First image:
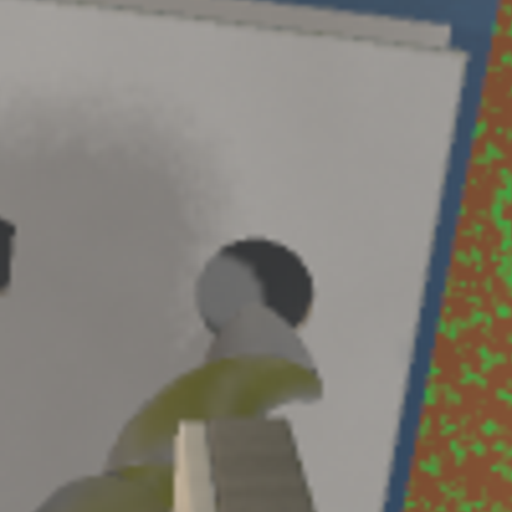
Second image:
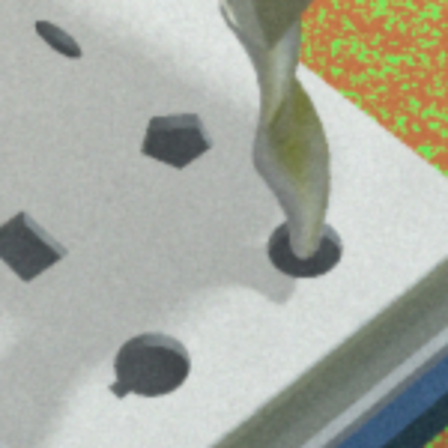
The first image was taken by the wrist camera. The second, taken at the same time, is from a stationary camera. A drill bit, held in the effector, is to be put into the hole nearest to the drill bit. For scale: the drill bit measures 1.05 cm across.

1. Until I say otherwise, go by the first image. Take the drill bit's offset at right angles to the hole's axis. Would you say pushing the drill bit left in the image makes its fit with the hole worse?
No
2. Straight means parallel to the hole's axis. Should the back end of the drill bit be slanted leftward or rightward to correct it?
It should be slanted rightward.
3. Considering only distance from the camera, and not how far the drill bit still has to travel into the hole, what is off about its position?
It is too far from the camera
